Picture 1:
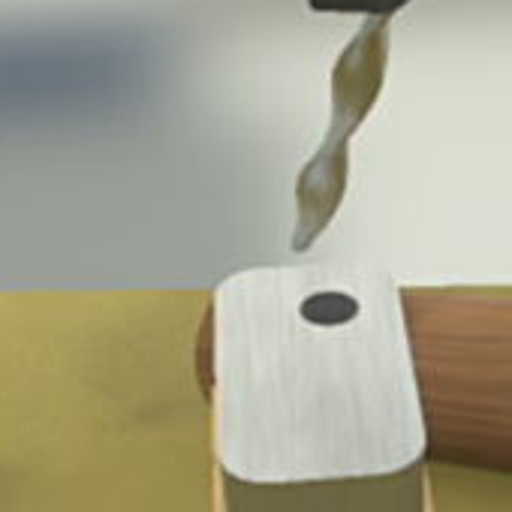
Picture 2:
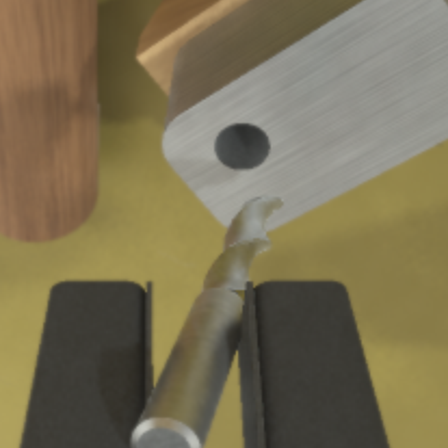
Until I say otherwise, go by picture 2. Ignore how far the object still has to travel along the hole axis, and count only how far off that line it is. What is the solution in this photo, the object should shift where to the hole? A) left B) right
A

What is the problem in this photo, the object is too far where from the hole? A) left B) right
B

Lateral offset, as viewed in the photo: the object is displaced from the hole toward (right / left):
Right

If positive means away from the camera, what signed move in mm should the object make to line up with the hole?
-1.4 mm

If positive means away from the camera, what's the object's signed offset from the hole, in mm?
+1.4 mm

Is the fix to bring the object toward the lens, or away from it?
Toward the lens, 1.4 mm.

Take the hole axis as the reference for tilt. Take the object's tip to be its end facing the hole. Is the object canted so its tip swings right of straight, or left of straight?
Right

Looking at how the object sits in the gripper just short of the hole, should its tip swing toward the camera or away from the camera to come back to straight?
Its tip should swing 17.6° toward the camera.
